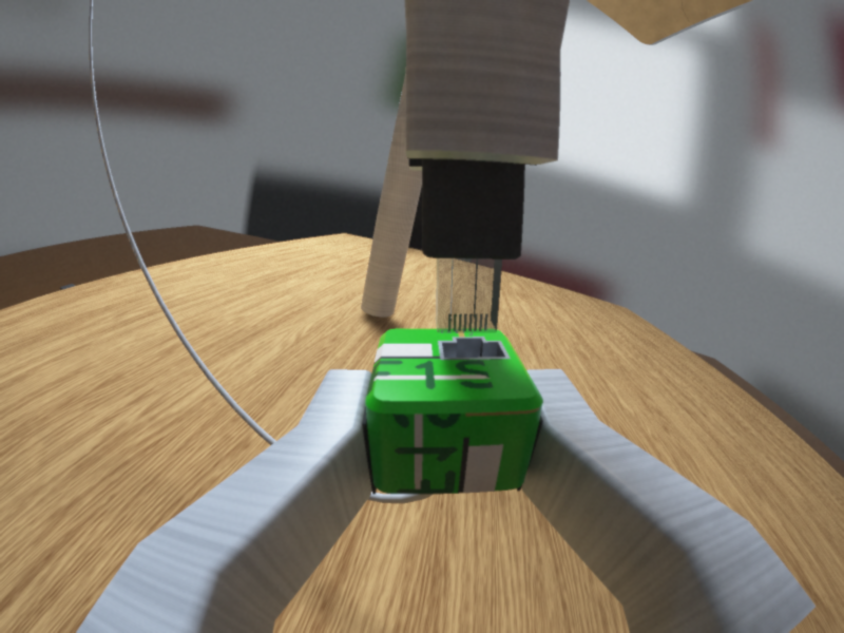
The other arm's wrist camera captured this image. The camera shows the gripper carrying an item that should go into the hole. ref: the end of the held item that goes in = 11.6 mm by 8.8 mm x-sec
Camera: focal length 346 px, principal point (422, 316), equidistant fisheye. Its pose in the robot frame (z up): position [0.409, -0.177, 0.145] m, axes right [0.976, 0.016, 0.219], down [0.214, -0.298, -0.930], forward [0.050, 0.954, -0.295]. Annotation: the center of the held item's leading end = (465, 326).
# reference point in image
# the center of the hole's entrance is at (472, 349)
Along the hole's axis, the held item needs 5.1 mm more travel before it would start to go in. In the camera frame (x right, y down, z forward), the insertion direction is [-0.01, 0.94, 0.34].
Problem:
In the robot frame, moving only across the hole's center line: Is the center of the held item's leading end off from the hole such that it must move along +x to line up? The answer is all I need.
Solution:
yes
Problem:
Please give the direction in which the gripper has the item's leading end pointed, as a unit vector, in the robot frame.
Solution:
[0.21, 0.05, -0.98]
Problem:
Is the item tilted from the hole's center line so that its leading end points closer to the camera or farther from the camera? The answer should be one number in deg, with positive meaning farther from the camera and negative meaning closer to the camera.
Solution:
0
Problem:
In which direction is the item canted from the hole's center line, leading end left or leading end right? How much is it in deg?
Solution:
0°
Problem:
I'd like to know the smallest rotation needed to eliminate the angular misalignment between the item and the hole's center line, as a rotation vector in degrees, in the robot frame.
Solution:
[0, 0, 0]
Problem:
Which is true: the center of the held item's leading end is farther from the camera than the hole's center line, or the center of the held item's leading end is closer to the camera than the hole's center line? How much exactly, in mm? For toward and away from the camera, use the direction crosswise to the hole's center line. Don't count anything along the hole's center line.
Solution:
0 mm
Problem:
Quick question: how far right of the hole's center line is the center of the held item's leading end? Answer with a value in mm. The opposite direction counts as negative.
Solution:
-2
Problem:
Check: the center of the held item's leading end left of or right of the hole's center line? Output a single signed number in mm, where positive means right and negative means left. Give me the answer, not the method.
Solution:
-2
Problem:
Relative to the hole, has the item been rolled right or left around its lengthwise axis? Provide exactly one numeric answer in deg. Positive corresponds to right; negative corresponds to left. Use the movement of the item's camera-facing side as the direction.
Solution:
0
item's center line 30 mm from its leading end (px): (470, 172)
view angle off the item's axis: 68°
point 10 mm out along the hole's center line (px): (475, 303)
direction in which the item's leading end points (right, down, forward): [0.00, 0.94, 0.34]
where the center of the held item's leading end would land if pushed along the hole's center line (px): (463, 349)
